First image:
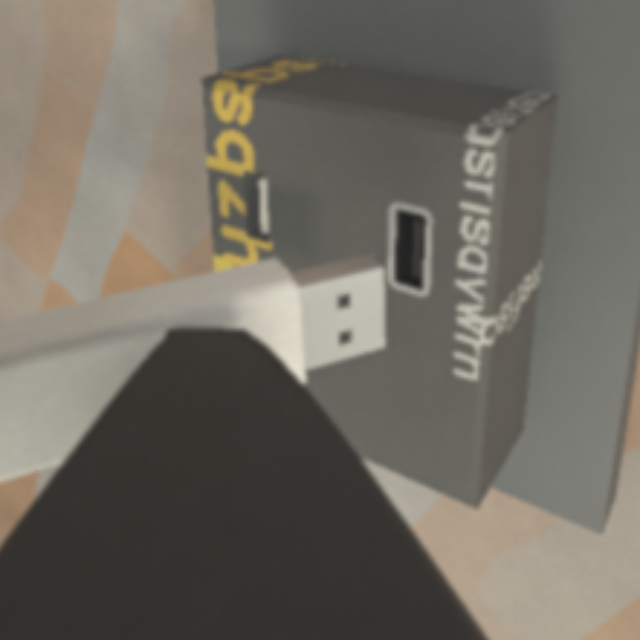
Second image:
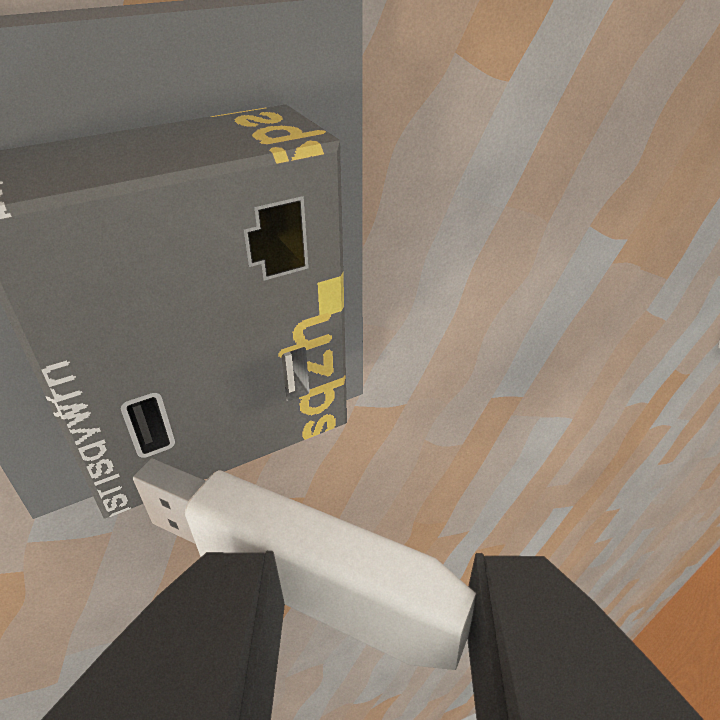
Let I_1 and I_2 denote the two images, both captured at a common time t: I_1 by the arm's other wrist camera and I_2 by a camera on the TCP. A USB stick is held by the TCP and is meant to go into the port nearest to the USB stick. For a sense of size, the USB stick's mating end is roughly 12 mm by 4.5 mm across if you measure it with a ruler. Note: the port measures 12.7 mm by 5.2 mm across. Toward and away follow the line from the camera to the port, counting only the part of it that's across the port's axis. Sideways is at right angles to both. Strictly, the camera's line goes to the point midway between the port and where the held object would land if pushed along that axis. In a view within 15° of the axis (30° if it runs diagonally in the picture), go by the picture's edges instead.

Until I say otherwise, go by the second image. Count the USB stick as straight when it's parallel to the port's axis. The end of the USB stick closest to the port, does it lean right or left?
It leans left.
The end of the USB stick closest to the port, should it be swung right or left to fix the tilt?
It should be swung right.
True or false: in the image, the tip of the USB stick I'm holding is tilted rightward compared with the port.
False
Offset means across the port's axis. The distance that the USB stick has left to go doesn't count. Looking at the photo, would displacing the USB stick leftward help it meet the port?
No
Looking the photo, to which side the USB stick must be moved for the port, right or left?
Right
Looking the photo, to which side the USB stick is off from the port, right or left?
Left
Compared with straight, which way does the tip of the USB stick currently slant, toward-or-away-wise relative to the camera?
Away from the camera
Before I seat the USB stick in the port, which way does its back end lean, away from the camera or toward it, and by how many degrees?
Toward the camera, by 2.3 degrees.
